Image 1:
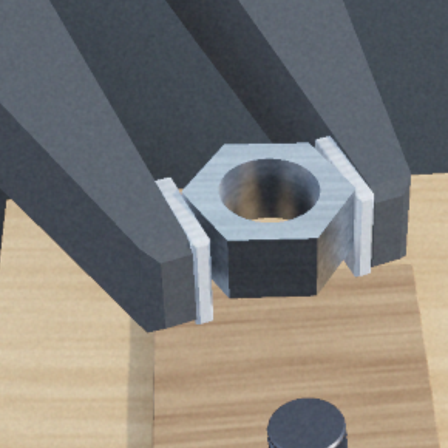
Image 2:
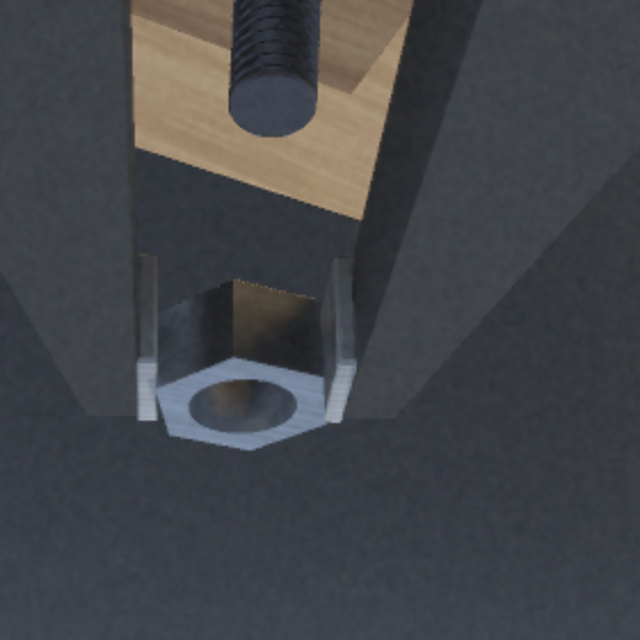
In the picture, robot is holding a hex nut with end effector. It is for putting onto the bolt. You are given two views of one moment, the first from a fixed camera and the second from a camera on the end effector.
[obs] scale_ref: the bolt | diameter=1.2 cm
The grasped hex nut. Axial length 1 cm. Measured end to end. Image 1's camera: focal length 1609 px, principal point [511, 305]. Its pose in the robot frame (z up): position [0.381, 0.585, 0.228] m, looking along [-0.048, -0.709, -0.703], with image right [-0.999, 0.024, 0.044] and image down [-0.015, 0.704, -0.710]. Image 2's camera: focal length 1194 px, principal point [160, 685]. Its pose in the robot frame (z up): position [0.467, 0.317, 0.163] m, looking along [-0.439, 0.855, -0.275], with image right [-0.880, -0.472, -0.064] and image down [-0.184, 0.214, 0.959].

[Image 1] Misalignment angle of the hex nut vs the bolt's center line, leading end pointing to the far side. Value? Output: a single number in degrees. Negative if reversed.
-1
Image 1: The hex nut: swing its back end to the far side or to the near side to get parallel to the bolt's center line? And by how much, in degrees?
near side, 1°
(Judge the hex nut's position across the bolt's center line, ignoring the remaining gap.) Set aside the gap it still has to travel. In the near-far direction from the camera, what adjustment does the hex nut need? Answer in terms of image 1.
Move it nearer the camera.
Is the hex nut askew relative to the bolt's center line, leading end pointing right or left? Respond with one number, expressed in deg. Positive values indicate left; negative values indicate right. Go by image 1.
3
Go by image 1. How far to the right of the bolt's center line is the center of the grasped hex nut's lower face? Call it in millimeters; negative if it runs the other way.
-3.2
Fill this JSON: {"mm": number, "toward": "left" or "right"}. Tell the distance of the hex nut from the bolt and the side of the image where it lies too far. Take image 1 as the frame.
{"mm": 3.2, "toward": "left"}
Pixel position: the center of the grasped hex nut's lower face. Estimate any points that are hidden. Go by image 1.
[270, 249]
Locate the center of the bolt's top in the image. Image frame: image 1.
[306, 425]
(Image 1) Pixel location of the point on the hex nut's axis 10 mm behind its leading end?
[269, 191]
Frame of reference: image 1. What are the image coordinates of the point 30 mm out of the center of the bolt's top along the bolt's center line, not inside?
[296, 278]
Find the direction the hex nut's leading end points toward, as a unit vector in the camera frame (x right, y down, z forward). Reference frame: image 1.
[-0.09, 0.73, 0.68]
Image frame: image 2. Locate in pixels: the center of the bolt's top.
[272, 107]
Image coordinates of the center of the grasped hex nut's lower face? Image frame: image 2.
[241, 331]
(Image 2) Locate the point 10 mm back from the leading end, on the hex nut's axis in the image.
[242, 406]
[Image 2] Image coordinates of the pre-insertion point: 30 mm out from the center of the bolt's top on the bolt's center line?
[263, 308]
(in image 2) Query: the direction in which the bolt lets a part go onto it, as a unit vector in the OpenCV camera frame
[0.06, -0.96, 0.27]
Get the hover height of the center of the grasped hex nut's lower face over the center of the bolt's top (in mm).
34.8 mm
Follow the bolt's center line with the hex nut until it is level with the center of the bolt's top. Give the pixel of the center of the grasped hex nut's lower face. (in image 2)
[253, 95]
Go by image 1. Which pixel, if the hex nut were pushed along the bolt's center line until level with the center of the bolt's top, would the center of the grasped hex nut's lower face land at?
[284, 422]
